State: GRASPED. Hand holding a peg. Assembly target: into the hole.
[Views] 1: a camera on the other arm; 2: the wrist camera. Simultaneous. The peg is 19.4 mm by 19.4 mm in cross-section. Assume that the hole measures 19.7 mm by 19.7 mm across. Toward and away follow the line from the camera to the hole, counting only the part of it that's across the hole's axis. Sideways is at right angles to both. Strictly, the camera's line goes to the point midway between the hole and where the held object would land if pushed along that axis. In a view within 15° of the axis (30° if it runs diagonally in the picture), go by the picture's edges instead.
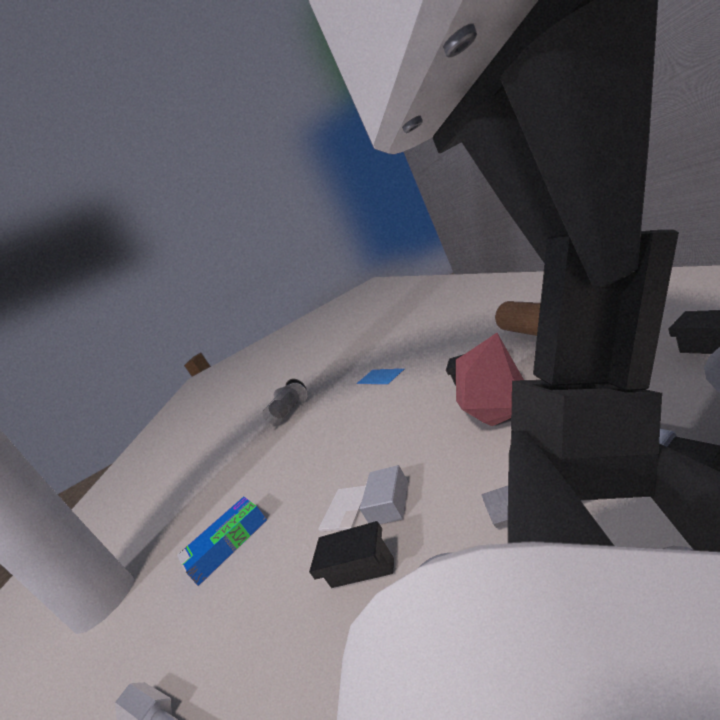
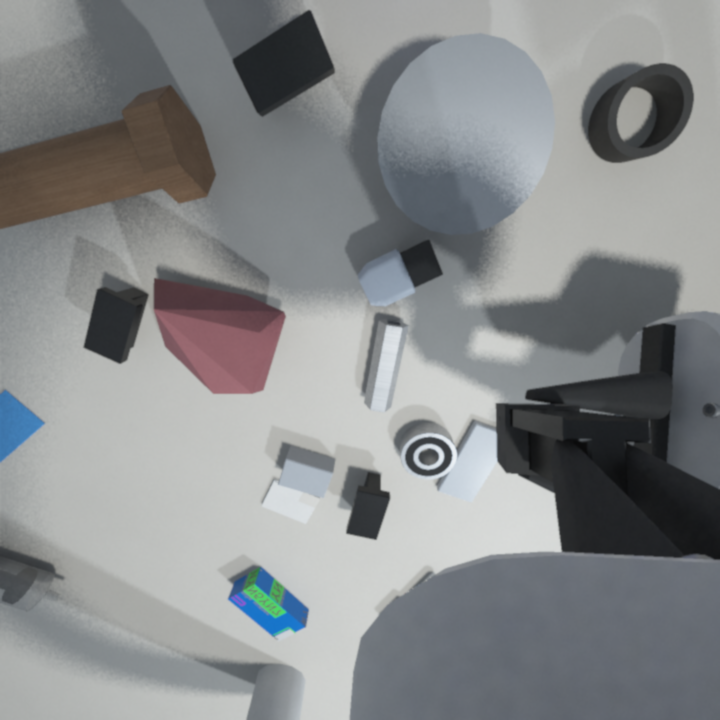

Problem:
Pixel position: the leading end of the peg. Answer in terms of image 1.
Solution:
[579, 379]
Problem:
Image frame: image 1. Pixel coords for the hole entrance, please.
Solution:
[578, 385]
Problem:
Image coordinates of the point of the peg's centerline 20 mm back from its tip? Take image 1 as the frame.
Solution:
[590, 298]
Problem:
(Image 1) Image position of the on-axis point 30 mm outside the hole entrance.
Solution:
[583, 263]
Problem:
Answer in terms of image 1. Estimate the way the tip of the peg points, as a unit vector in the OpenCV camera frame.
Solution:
[0.02, 0.97, 0.26]
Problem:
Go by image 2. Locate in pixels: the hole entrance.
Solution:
[542, 440]
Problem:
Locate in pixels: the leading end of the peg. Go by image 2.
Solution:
[543, 440]
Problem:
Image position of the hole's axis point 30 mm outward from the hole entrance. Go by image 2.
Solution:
[573, 454]
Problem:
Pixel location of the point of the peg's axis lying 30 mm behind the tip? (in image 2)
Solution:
[597, 457]
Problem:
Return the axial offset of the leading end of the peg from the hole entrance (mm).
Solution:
2 mm
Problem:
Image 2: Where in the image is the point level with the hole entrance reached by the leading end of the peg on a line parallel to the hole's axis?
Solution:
[542, 439]
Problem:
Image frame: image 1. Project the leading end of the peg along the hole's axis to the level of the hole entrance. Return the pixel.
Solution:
[578, 385]
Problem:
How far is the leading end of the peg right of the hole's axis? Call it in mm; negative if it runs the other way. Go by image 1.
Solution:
0
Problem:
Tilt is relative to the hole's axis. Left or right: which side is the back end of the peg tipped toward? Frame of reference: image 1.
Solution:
Right
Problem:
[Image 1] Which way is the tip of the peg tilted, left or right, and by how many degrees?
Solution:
Left, 4.7 degrees
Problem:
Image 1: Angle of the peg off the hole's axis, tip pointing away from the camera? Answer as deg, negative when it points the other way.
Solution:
+8.1
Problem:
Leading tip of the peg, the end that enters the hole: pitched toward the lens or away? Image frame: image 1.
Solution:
Away
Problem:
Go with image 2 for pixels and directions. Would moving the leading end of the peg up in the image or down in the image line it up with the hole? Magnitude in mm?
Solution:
0 mm
